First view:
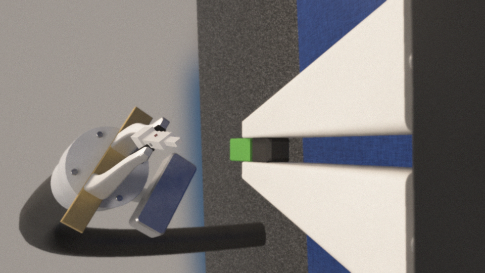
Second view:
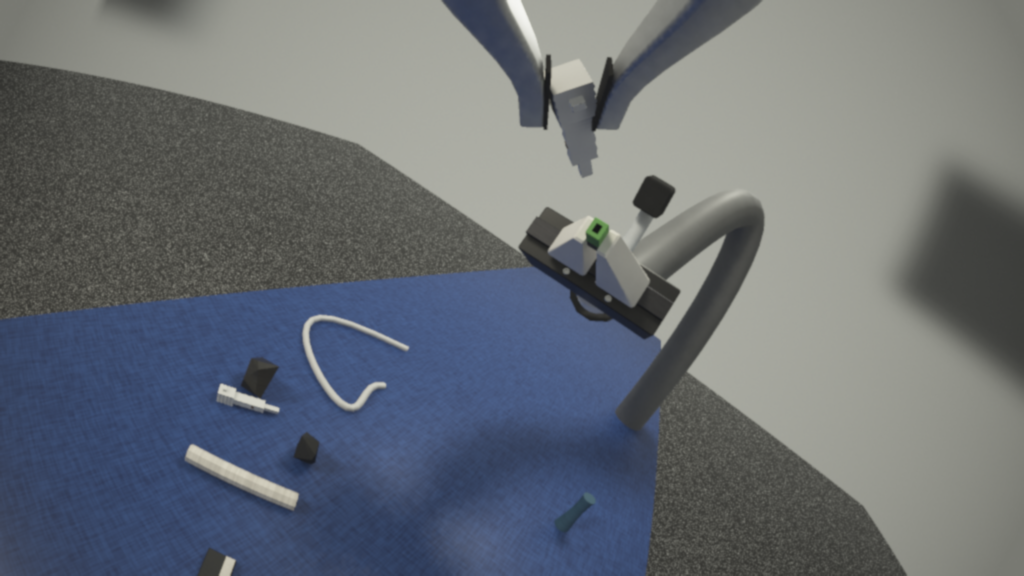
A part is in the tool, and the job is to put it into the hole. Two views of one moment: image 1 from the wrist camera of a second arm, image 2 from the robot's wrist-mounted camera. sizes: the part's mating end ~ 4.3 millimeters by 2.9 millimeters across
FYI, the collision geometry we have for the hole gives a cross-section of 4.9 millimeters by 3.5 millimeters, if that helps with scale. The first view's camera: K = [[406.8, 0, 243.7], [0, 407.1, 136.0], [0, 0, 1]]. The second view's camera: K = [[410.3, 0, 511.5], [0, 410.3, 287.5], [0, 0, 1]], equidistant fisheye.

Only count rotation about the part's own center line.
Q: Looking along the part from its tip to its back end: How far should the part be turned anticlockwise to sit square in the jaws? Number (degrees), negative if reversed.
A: 18

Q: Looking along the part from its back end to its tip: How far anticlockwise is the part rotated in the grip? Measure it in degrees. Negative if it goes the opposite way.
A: 18

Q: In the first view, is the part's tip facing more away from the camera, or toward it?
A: Toward

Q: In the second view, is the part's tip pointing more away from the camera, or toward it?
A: Away
